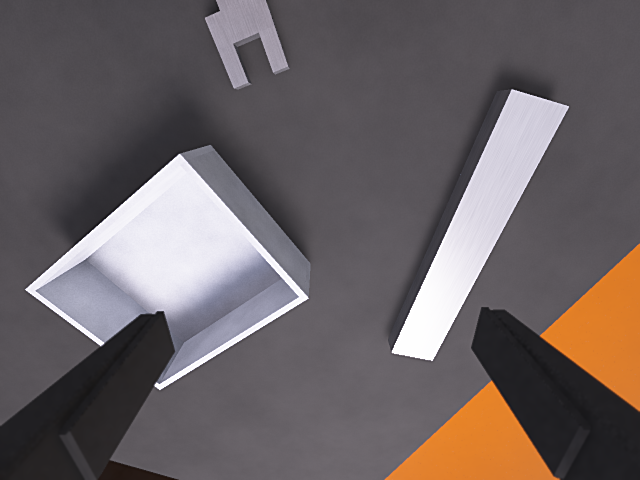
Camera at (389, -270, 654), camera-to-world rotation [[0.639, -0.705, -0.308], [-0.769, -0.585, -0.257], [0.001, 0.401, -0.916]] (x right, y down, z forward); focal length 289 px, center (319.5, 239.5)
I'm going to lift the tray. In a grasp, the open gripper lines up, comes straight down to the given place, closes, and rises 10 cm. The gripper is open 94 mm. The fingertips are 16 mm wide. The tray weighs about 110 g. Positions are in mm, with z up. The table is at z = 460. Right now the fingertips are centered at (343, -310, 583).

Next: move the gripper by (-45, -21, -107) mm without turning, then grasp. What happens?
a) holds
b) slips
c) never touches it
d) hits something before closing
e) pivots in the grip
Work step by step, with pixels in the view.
Open fingertips: (237, 280) and (369, 278)
Their height above the table: 16 mm
Way in: clear.
The fingers overlap it by 29 mm from their tips.
Width at the pads: 18 mm
Once gripped, the pads press on it about 20° from head-on.
Weight: about 110 g
Center of mass: (187, 270), 77 mm horizontally from the middle of where it's gripped
The pads can hold that.
Answer: a

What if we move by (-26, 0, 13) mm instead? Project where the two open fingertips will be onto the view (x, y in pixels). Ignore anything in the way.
(106, 416) and (426, 413)

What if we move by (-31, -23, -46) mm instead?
(223, 329) and (408, 326)

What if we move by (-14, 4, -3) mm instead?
(144, 344) and (428, 340)

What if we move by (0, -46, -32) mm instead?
(295, 333) and (504, 330)

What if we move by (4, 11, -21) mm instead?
(176, 269) and (436, 266)

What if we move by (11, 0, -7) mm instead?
(197, 295) and (493, 291)

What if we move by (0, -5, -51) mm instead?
(230, 261) and (428, 259)

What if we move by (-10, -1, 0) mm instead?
(159, 352) and (452, 348)
